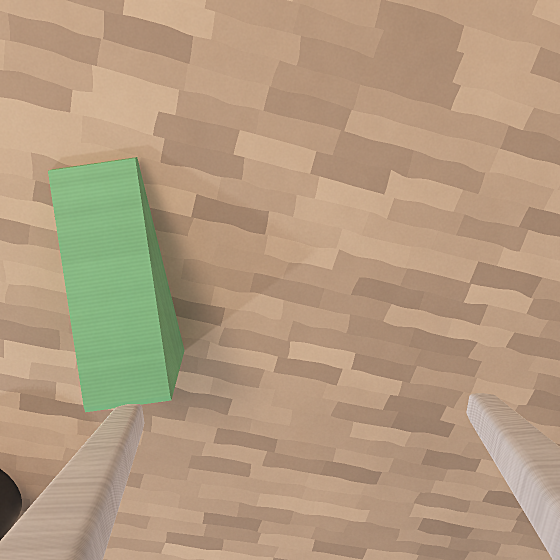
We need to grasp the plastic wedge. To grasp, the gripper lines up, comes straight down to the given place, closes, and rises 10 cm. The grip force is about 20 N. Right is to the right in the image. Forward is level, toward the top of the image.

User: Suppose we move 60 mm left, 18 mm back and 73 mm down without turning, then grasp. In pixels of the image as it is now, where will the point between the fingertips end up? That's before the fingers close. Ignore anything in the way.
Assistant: (128, 328)

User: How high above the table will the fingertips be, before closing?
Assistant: 5 mm

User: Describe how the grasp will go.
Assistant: It's held firmly, and lifts cleanly.
